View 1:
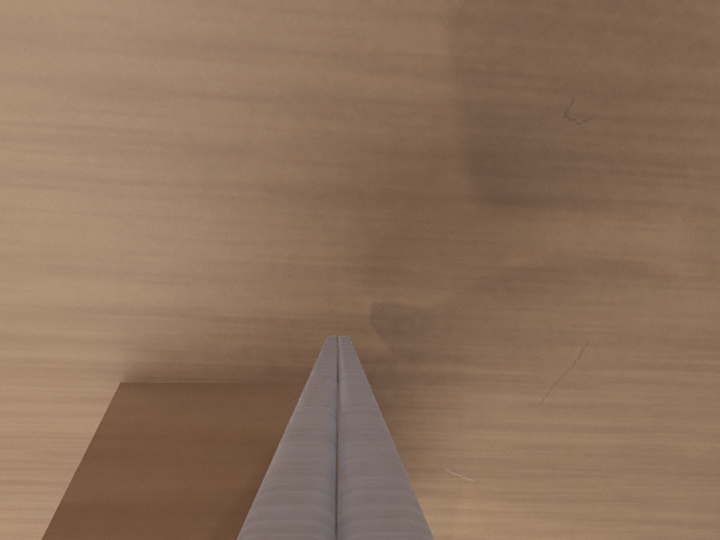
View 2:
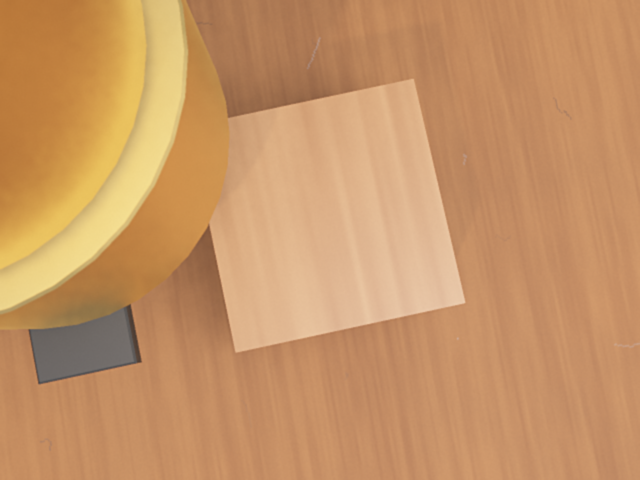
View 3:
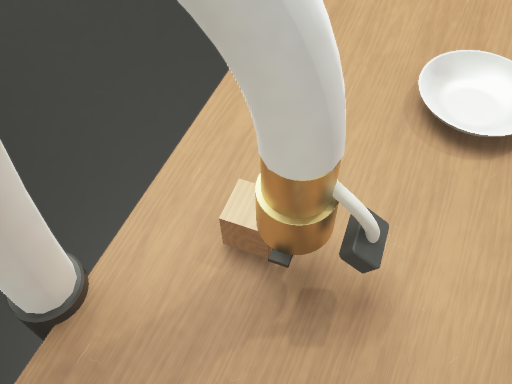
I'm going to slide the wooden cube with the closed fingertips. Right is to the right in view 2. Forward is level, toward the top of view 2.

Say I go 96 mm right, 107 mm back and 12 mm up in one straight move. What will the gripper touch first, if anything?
The wooden cube
